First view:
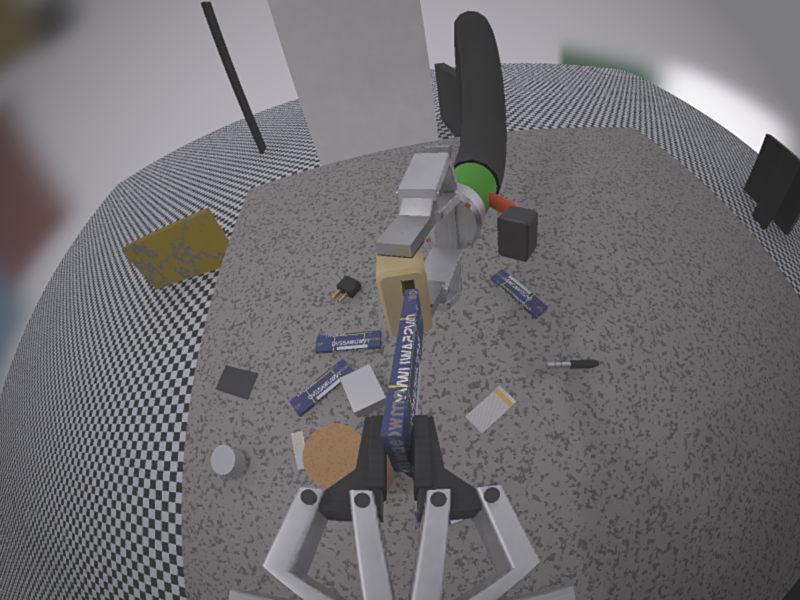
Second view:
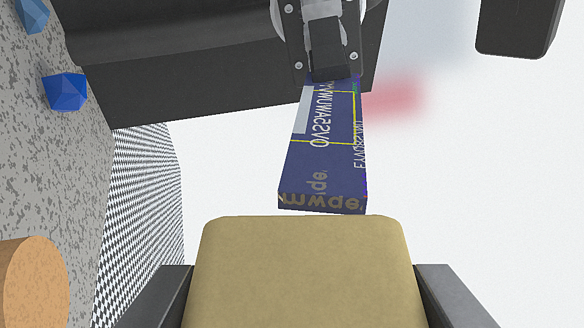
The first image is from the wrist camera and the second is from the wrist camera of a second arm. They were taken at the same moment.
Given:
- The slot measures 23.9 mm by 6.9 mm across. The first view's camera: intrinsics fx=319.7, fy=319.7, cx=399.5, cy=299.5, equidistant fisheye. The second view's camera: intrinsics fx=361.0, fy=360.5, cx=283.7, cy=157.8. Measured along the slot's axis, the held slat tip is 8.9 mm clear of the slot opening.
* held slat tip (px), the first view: (414, 308)
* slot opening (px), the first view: (410, 298)
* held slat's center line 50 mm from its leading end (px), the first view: (406, 378)
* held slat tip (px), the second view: (321, 204)
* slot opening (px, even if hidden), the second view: (323, 235)
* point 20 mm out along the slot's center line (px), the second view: (319, 178)
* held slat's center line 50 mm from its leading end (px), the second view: (329, 115)
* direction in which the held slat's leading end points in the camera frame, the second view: [-0.14, 0.57, -0.81]
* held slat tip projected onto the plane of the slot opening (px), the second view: (323, 231)
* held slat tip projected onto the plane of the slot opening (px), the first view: (413, 298)

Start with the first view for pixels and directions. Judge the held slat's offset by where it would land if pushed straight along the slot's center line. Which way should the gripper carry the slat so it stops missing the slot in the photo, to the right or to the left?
It should carry it to the left.

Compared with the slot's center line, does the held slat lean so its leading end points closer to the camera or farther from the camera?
farther

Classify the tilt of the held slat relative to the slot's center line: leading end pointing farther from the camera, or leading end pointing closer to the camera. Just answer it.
farther

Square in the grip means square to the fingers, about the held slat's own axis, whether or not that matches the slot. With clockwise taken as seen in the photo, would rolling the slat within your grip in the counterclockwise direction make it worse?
Yes

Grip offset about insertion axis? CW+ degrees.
-9°

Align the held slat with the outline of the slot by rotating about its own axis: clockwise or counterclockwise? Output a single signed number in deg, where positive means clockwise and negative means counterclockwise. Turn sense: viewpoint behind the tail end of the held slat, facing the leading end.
+1

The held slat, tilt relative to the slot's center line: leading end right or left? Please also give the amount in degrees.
right, 8°
